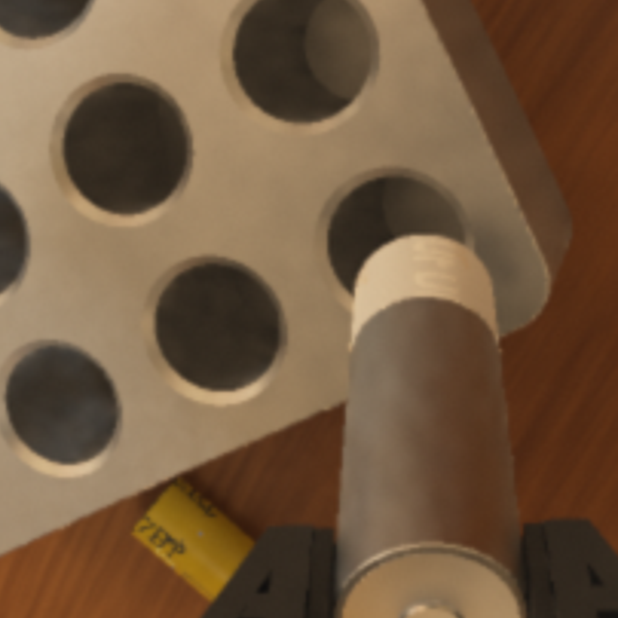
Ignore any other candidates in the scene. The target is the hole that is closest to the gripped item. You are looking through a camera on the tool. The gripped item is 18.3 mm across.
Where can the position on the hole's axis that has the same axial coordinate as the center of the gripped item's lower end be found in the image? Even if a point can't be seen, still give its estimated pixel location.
[375, 264]
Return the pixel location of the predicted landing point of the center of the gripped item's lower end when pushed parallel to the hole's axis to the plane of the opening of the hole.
[438, 276]
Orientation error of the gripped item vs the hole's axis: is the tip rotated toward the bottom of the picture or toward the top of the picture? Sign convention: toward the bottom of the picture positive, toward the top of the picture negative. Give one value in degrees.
-14
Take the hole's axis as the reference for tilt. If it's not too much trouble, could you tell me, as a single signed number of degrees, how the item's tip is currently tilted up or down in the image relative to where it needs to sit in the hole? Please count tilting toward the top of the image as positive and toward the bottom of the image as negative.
+14°
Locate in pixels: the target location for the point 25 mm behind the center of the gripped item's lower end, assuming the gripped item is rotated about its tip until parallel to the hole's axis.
[384, 344]
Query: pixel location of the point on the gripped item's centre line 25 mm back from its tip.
[425, 393]
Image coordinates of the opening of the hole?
[393, 247]
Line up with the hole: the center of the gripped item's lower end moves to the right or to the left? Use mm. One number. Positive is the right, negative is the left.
-6.5
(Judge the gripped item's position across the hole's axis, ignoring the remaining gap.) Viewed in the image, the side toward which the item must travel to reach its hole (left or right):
Left
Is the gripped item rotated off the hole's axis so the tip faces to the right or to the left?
left
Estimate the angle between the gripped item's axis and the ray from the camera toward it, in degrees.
28°
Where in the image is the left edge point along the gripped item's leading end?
[355, 299]
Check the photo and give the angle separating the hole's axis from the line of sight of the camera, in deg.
16°
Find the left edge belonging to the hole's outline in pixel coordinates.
[324, 246]
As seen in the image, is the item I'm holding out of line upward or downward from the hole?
downward
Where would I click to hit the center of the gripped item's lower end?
[423, 295]
